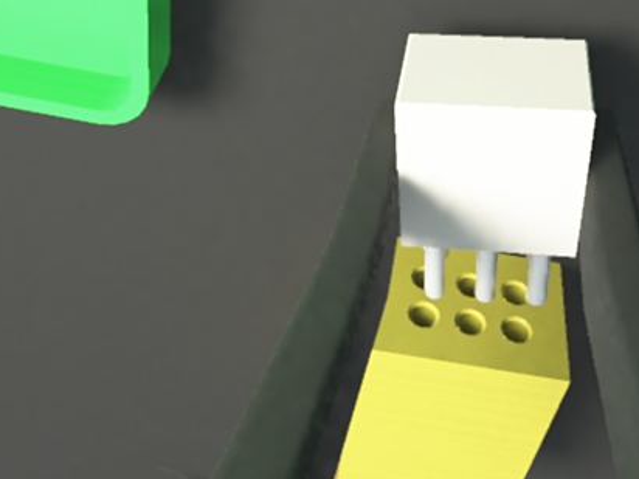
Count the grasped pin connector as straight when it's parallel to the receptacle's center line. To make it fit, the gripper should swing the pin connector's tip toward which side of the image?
Left

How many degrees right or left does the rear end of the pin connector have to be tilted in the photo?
10° right.

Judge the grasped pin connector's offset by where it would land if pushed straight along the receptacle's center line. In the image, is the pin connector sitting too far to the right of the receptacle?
Yes

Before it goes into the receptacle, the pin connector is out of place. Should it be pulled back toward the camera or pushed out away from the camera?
Pushed out

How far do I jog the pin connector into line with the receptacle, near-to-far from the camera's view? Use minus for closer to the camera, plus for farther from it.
+2 mm

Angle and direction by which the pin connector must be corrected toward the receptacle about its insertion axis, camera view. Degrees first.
2° counterclockwise

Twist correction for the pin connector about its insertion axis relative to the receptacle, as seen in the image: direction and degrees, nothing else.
counterclockwise 2°
